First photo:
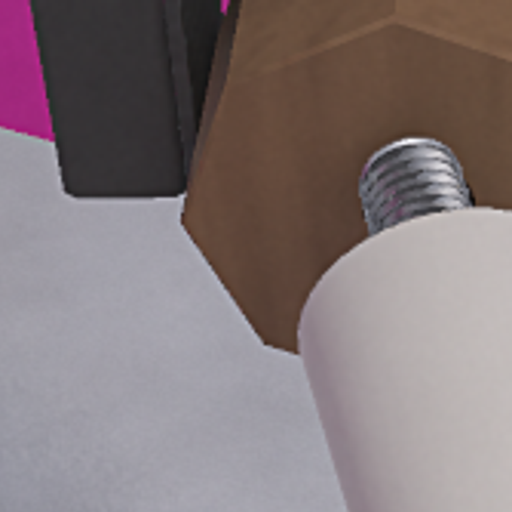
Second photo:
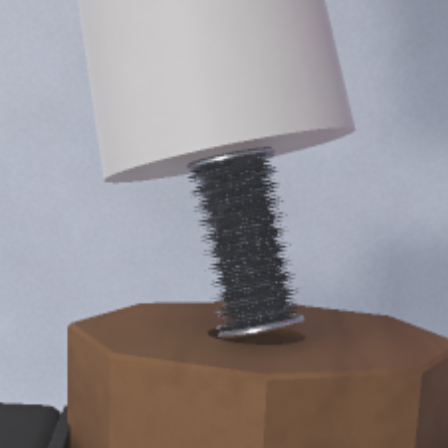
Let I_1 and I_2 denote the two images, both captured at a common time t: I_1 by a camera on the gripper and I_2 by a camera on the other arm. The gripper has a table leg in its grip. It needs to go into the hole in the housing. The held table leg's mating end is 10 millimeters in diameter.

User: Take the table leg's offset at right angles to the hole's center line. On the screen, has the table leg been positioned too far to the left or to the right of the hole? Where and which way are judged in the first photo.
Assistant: It has been positioned too far to the left.

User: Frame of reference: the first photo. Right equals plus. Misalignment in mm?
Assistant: -1.3 mm

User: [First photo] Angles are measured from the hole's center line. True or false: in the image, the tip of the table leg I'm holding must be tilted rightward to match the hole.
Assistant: True

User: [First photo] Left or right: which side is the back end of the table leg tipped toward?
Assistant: Right

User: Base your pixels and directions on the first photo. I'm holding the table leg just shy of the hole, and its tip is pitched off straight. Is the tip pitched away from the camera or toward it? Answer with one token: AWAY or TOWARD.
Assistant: TOWARD

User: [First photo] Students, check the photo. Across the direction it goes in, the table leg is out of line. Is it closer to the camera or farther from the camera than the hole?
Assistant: Closer
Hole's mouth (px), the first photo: (418, 206)
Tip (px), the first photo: (408, 173)
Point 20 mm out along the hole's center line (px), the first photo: (404, 347)
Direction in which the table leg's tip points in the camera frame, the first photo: [-0.16, -0.84, 0.51]
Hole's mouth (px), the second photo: (256, 334)
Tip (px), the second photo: (262, 330)
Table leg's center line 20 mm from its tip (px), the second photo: (227, 143)
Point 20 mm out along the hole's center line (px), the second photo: (265, 151)
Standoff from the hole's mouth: 1.5 mm
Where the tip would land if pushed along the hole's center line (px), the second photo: (261, 343)
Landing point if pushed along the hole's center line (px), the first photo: (409, 163)

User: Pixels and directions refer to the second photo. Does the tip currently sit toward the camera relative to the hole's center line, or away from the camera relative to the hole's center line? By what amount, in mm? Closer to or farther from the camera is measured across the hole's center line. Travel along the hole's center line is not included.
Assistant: 5.2 mm toward

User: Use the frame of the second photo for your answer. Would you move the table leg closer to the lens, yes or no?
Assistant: No
